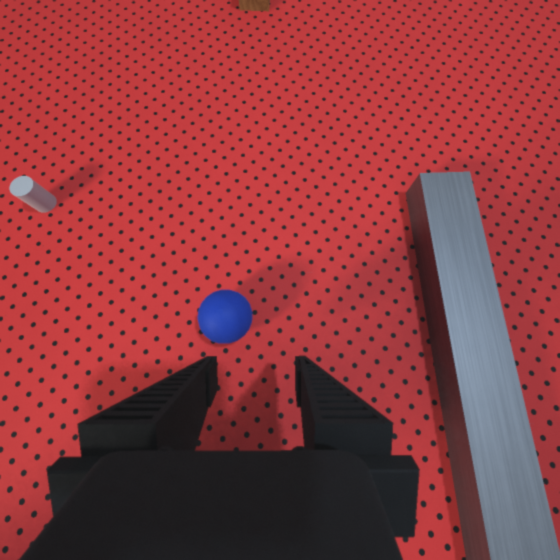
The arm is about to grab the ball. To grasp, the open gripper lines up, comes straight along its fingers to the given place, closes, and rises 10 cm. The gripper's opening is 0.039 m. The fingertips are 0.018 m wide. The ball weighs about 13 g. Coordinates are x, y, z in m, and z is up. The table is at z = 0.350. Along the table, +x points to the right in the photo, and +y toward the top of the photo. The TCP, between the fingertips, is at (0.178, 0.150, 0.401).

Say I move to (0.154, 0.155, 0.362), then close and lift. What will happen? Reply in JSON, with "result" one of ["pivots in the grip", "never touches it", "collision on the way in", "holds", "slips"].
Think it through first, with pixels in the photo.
Open fingertips: (193, 363) and (255, 362)
Their height above the table: 0.012 m
Way in: clear.
Between the pads: nothing. They close 0.004 m to the side of it.
Answer: {"result": "never touches it"}

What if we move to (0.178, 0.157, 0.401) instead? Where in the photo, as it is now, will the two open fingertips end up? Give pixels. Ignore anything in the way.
(218, 357) and (294, 357)
